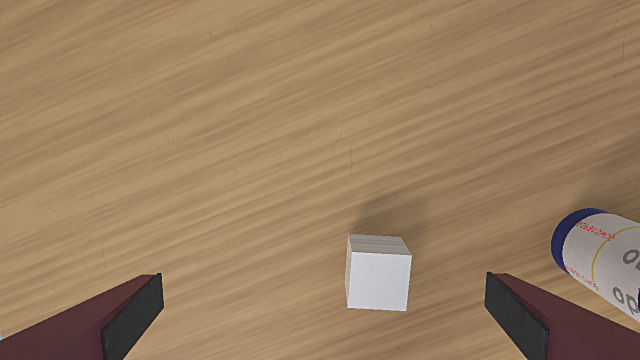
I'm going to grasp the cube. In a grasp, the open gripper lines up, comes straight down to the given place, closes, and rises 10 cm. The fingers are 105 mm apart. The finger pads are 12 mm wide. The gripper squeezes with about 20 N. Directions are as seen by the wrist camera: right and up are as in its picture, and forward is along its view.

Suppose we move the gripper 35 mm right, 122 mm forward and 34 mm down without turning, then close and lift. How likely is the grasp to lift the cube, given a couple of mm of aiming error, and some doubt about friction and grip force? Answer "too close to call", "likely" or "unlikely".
unlikely

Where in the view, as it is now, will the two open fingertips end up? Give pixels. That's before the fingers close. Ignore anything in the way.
(294, 291) and (462, 290)

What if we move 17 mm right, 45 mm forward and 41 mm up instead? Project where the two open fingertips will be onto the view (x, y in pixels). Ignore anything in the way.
(241, 168) and (483, 167)

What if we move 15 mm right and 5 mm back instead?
(204, 294) and (538, 292)

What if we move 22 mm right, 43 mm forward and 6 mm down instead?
(251, 277) and (495, 276)

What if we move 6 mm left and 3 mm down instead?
(145, 300) and (466, 298)

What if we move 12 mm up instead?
(163, 252) and (485, 251)

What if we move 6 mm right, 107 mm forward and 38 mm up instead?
(242, 177) and (421, 176)

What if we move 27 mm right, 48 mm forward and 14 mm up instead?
(264, 230) and (501, 228)
